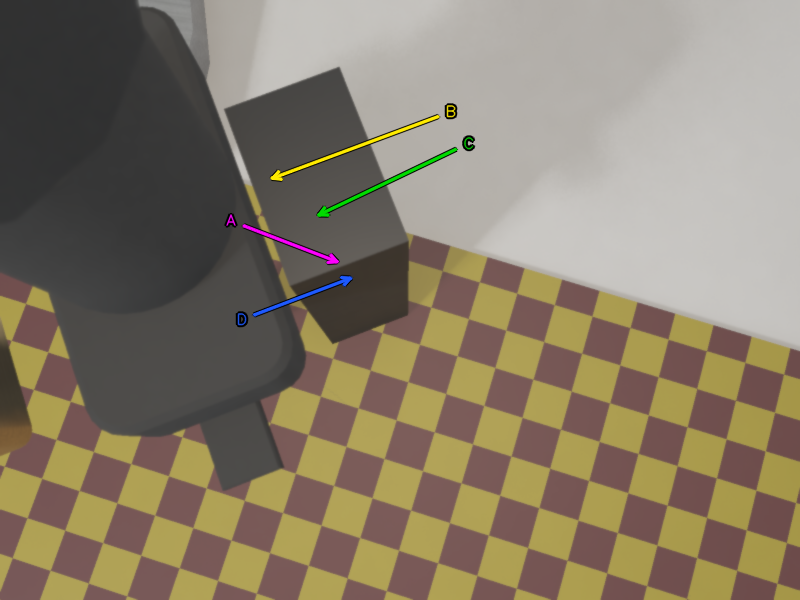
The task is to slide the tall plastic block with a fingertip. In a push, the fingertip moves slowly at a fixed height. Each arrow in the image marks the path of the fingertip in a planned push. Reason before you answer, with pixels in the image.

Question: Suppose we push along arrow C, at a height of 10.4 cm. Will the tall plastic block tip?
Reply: Center of mass: [335, 233]
Path: [455, 149] to [319, 214]
The push is 10.4 cm up, and the edge of the base is 1.5 cm past the center of mass.
Tipping takes table friction over about 0.1, and most tables have more.
Answer: Yes
